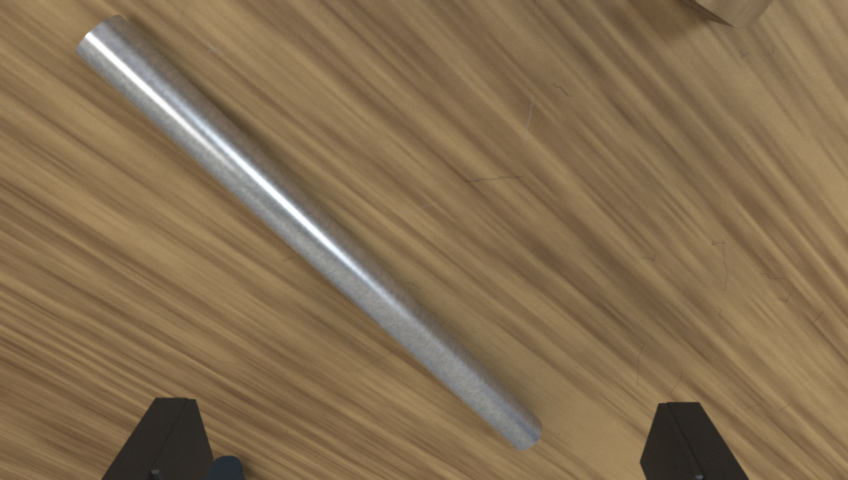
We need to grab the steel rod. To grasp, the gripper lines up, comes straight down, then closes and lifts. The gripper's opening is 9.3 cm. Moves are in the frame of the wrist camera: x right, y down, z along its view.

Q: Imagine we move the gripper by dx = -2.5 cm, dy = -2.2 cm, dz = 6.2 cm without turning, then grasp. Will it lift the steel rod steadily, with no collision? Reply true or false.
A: false

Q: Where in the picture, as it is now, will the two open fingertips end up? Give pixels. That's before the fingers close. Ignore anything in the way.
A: (210, 292) and (491, 294)

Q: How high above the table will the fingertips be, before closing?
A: 2.0 cm
